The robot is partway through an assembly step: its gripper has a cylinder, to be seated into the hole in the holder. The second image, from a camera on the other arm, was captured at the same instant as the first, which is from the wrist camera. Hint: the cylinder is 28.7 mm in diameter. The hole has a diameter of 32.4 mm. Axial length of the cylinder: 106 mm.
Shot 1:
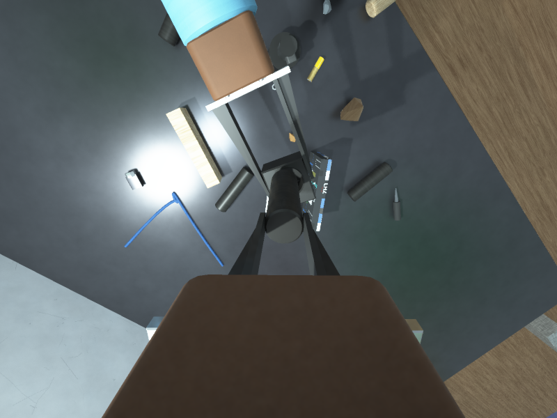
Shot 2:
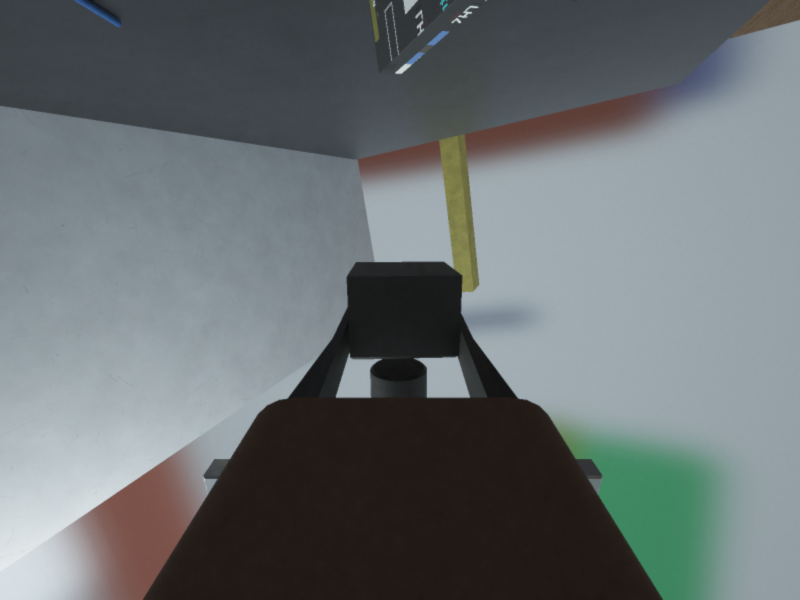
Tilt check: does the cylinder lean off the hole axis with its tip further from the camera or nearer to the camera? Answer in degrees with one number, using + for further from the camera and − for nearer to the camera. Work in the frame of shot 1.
0
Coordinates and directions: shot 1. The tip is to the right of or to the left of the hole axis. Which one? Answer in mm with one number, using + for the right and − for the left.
-5
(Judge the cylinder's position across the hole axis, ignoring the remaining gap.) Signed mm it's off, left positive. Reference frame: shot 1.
5 mm
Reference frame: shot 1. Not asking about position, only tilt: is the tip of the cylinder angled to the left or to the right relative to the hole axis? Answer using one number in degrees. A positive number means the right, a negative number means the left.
0
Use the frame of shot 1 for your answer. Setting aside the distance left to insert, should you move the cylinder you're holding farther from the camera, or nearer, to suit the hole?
Farther
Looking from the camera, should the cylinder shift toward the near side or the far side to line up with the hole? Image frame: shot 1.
Far side
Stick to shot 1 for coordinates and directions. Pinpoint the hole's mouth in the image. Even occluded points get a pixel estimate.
[289, 182]
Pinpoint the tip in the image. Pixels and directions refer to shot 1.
[284, 181]
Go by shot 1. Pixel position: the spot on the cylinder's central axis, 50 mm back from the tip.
[284, 198]
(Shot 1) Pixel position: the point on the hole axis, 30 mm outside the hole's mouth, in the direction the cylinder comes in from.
[289, 191]
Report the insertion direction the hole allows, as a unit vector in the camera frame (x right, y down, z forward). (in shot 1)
[0.02, -0.43, 0.90]
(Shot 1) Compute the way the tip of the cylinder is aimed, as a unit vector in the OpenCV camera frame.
[0.02, -0.43, 0.90]
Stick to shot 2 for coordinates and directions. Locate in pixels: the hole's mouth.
[405, 344]
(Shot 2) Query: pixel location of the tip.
[398, 366]
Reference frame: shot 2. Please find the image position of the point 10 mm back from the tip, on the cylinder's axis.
[398, 384]
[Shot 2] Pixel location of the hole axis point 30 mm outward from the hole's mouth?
[405, 397]
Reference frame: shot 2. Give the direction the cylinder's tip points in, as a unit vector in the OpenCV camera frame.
[0.00, -0.97, -0.25]
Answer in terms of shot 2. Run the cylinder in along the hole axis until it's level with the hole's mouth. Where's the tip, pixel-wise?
[398, 347]
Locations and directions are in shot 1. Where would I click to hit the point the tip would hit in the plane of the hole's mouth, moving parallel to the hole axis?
[284, 179]
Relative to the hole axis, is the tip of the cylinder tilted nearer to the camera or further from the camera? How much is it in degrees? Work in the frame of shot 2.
0°
